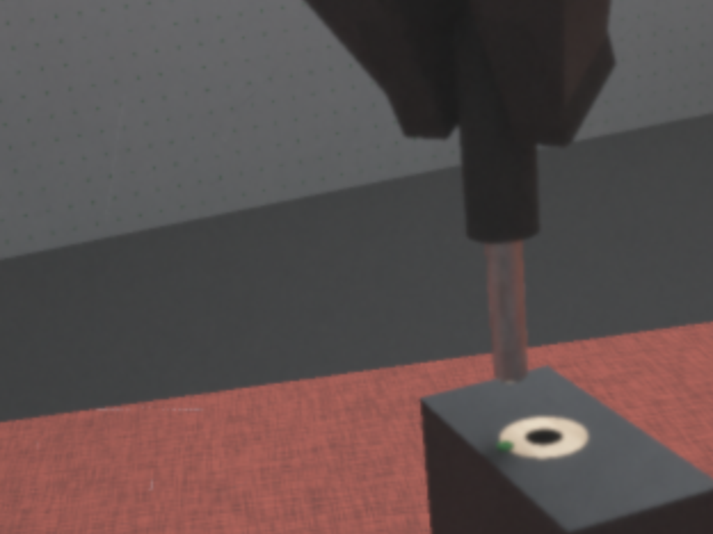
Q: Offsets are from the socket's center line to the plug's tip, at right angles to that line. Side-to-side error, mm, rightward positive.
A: -4 mm

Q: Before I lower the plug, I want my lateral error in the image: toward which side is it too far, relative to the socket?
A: The left.
